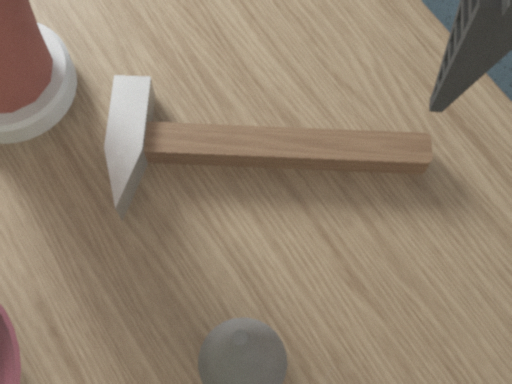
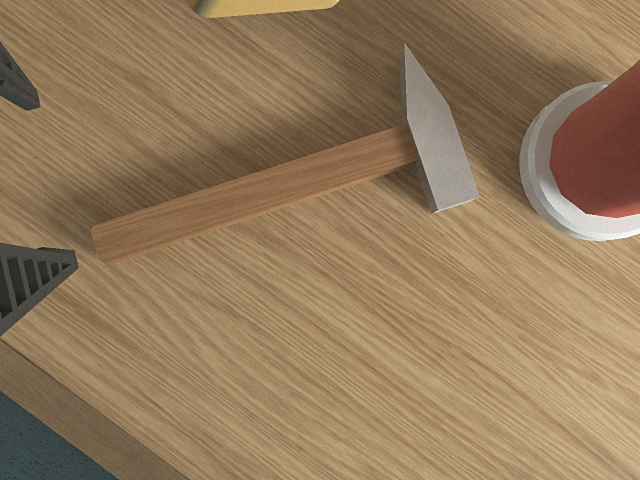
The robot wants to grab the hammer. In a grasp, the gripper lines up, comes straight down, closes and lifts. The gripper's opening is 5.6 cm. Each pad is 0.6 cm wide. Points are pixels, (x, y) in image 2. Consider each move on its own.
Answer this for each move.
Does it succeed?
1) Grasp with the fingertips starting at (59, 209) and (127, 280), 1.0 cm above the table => No
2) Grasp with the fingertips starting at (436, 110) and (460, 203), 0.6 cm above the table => No
